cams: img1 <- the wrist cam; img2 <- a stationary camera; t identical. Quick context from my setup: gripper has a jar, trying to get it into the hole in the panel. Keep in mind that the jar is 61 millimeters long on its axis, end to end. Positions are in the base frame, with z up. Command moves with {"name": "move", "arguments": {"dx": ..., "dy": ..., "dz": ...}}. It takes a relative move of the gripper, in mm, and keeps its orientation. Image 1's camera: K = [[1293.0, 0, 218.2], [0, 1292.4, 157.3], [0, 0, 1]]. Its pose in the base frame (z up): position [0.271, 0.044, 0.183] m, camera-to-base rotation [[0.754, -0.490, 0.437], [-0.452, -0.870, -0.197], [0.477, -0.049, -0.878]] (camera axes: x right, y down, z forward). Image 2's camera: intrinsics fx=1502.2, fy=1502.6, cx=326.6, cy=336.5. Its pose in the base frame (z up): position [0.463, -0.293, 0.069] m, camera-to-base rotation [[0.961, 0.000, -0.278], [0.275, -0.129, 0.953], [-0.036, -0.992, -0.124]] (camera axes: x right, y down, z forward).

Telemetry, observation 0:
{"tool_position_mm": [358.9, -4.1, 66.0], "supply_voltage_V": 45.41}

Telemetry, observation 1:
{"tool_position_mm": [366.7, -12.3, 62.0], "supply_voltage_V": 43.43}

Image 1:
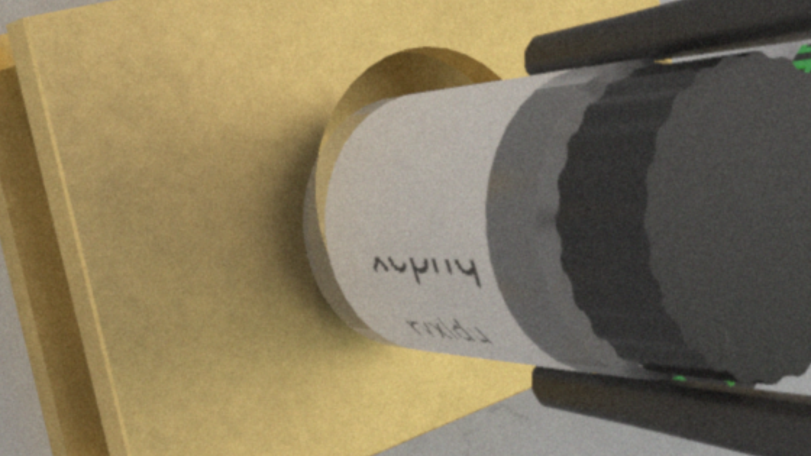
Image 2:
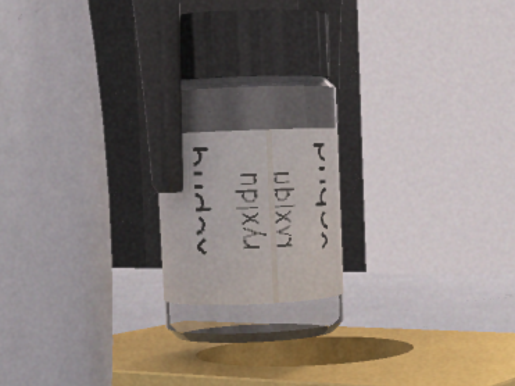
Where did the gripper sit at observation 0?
[358.9, -4.1, 66.0]

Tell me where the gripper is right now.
[366.7, -12.3, 62.0]
